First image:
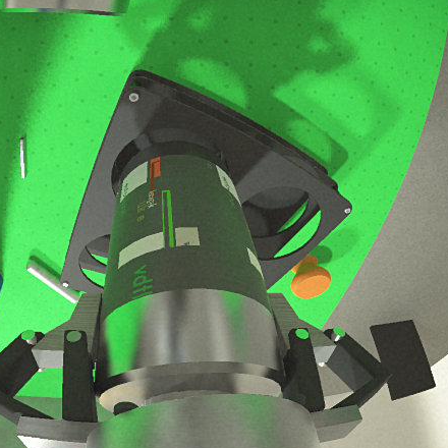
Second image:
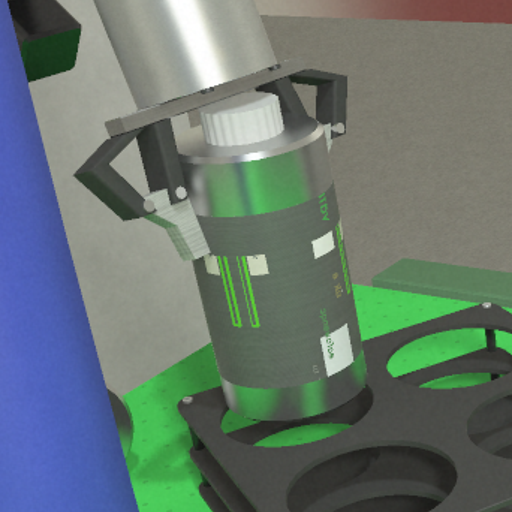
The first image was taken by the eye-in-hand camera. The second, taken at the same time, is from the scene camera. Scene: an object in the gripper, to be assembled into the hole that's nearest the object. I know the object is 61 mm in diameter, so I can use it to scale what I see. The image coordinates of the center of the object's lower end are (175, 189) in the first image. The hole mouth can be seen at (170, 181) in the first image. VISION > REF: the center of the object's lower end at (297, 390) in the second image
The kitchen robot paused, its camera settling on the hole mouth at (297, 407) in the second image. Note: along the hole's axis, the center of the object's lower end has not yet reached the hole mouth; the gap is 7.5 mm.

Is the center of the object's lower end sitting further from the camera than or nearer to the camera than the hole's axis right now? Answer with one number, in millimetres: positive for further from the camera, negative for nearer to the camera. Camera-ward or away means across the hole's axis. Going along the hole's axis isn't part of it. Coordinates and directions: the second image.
1.5
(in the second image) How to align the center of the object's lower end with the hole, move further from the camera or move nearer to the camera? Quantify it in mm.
1.5 mm nearer
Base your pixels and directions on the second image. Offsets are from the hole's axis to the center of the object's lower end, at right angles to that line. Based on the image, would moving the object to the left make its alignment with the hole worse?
No
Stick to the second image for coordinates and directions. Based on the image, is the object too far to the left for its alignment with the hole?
No
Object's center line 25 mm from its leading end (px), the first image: (178, 218)
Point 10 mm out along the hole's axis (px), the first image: (171, 191)
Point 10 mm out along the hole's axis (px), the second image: (293, 387)
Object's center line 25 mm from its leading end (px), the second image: (286, 337)
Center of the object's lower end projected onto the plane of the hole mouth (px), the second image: (300, 405)
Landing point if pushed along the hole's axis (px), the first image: (174, 181)
